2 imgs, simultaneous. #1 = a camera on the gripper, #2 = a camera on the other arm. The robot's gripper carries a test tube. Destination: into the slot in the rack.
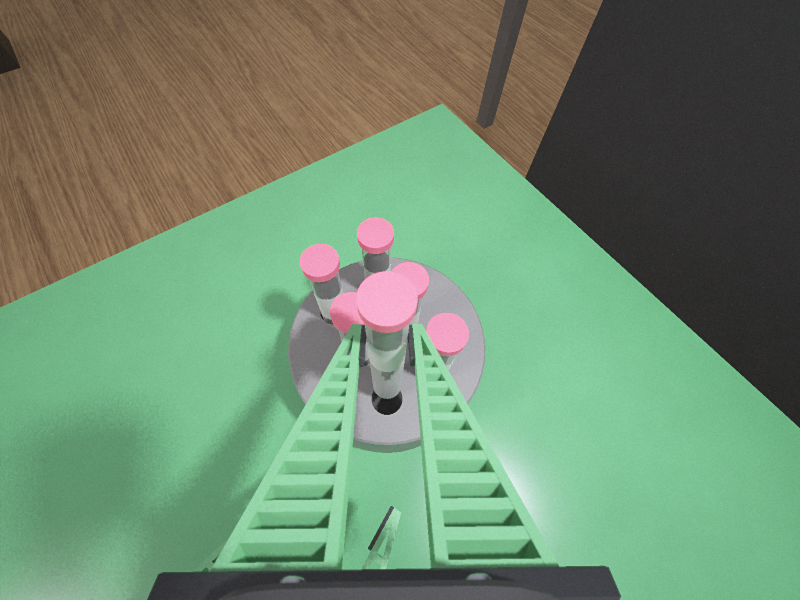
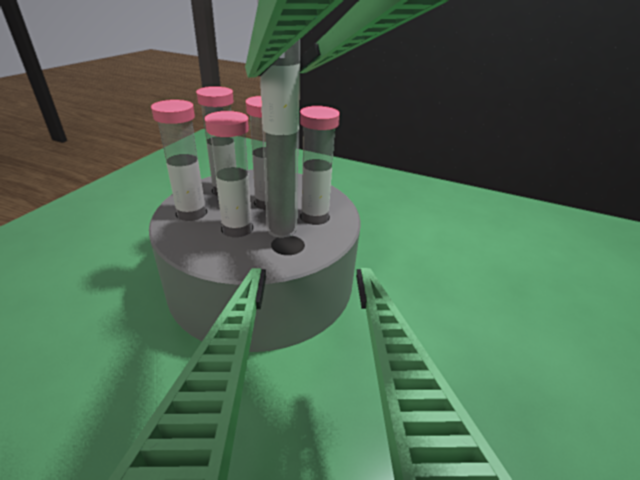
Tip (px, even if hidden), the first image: x=387, y=384
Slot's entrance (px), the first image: x=387, y=398
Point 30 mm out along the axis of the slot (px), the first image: x=386, y=387
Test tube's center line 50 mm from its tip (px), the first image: x=387, y=359
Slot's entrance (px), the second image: x=287, y=245
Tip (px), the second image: x=281, y=230
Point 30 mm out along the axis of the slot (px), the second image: x=287, y=198
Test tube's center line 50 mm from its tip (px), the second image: x=280, y=145
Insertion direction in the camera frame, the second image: [-0.05, 0.81, 0.59]
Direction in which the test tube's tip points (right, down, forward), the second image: [-0.05, 0.81, 0.59]
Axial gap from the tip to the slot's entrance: 6.0 mm
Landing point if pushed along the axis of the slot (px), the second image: x=282, y=238
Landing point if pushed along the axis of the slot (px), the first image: x=387, y=387

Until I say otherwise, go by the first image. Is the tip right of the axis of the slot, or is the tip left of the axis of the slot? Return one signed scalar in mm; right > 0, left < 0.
0.0

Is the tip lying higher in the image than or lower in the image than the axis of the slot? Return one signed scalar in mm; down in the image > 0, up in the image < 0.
-7.1

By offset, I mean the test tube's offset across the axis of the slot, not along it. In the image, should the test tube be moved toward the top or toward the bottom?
Bottom

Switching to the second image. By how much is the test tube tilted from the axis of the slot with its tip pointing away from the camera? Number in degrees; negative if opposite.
0

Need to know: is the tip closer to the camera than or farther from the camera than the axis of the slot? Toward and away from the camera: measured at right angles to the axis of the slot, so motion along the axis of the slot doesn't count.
Farther
